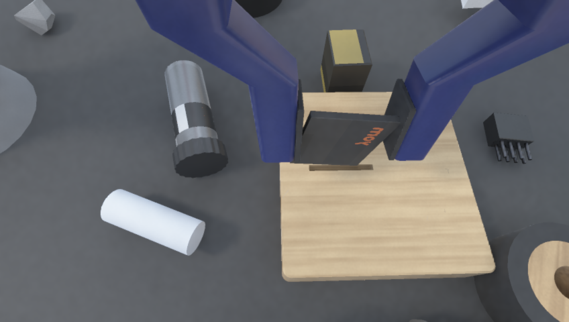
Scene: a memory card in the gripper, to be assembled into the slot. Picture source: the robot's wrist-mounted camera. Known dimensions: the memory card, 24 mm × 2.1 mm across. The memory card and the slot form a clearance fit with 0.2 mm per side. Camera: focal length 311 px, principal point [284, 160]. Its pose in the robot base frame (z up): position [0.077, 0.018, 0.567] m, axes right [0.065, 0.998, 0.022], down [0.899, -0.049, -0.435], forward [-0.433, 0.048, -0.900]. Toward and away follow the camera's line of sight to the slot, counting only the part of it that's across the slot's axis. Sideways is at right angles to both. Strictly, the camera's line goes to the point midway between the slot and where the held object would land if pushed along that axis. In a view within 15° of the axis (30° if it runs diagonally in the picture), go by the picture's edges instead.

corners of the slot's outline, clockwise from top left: [308, 165], [372, 164], [373, 170], [309, 170]
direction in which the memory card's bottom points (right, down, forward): [-0.15, 0.36, 0.92]
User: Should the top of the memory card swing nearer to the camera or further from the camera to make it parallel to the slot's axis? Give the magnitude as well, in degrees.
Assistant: 1 degree further
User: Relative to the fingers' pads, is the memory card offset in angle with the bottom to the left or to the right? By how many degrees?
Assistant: 7 degrees left
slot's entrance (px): [341, 167]
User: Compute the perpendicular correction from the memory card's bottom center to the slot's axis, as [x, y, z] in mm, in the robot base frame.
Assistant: [-1.5, 8.1, 0.0]
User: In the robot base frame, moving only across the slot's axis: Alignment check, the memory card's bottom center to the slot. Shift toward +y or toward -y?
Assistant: +y
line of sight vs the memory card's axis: 27 degrees
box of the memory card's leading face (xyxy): [289, 157, 356, 165]
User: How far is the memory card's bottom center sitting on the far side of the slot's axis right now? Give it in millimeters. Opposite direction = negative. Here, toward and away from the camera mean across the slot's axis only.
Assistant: -4.9
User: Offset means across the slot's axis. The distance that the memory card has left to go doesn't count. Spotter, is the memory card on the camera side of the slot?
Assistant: Yes
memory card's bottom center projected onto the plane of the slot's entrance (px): [320, 172]
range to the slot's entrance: 12.0 cm
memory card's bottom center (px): [323, 161]
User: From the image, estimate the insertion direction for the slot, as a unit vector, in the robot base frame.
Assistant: [0.00, 0.00, -1.00]
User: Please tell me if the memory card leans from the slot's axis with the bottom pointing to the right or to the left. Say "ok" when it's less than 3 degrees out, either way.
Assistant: left
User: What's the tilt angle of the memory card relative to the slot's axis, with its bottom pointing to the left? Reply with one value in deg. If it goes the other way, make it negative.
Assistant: 8
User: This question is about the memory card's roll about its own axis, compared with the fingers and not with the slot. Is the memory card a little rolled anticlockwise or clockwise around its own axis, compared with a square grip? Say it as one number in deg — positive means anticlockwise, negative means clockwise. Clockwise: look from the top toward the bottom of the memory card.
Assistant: 0
